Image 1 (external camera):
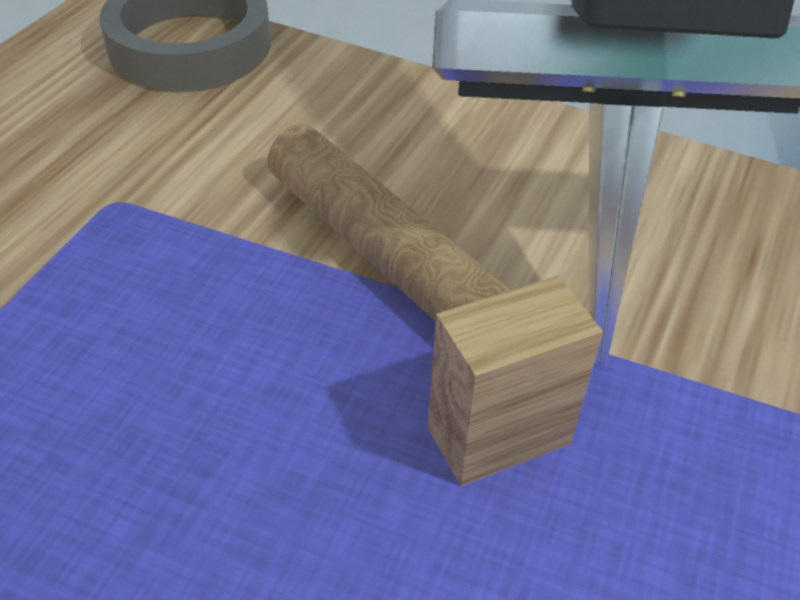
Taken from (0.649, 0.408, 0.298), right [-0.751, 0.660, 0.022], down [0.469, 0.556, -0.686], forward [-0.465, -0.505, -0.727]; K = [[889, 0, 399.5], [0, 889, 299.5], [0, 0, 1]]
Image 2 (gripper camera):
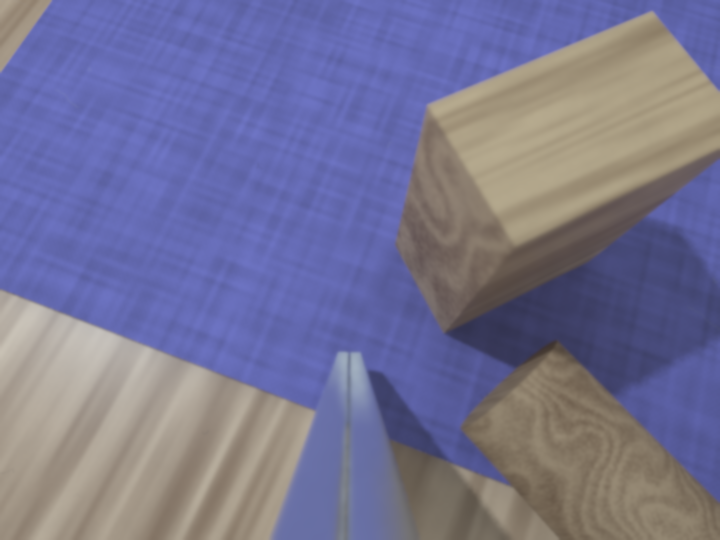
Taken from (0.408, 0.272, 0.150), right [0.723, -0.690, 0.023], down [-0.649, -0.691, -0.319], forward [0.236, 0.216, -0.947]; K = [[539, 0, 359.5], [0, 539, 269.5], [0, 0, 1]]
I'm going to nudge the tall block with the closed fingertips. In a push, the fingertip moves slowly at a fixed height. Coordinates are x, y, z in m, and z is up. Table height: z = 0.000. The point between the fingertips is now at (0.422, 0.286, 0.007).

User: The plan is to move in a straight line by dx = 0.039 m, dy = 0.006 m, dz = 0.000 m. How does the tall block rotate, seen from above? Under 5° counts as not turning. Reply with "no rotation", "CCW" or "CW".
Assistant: CW

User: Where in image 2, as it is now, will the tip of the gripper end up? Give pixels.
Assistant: (435, 259)

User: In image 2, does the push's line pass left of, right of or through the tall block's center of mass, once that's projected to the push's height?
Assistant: Left of it
